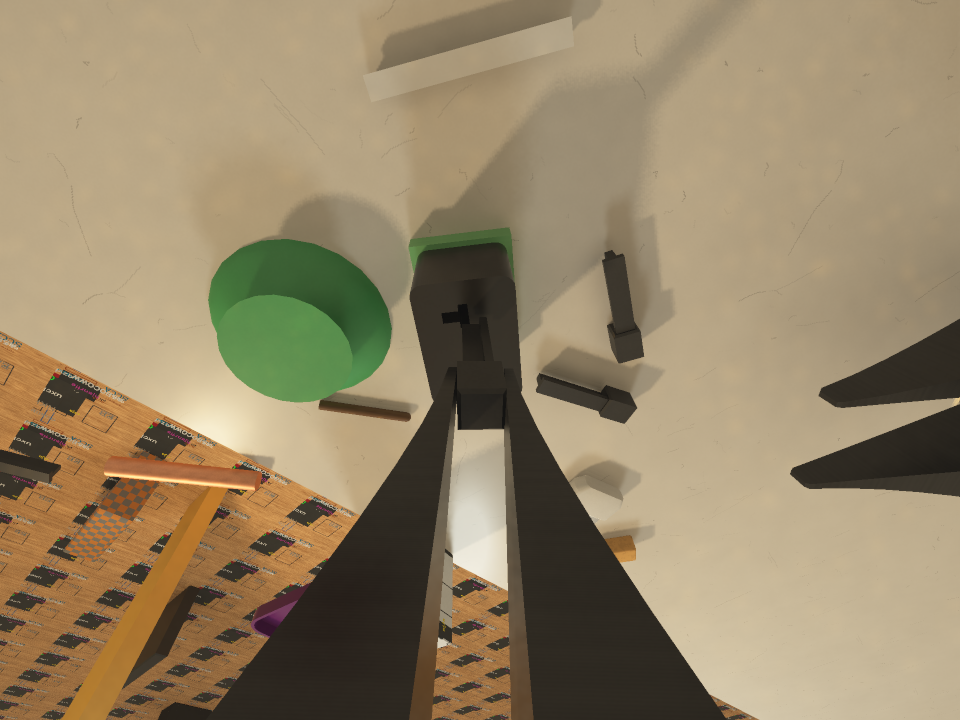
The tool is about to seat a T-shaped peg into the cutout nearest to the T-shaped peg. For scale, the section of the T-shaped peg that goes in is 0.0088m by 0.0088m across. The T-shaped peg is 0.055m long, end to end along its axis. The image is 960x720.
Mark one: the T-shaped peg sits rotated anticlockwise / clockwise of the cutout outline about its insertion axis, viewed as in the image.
clockwise

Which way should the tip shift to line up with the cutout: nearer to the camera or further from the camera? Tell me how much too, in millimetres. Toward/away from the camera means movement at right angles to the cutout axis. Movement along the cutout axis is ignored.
Nearer, 2.8 mm

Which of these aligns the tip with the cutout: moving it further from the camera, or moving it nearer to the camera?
Nearer
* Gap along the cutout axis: 3.7 mm

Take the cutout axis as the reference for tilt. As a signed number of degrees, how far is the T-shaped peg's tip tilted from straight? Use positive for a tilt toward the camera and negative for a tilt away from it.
-9°

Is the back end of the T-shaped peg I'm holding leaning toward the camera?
Yes.
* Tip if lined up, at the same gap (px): (455,322)
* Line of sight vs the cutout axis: 30°
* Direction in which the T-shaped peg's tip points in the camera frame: [-0.05, -0.45, 0.89]
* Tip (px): (474,328)

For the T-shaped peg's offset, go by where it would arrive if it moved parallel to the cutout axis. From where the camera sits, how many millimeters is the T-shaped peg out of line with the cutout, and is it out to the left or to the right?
6.7 mm, to the right

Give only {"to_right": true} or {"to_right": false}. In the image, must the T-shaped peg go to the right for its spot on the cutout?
{"to_right": false}
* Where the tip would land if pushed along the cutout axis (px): (473,323)
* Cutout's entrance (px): (455,317)
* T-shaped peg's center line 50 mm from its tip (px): (480,401)
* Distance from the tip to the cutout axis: 7.3 mm
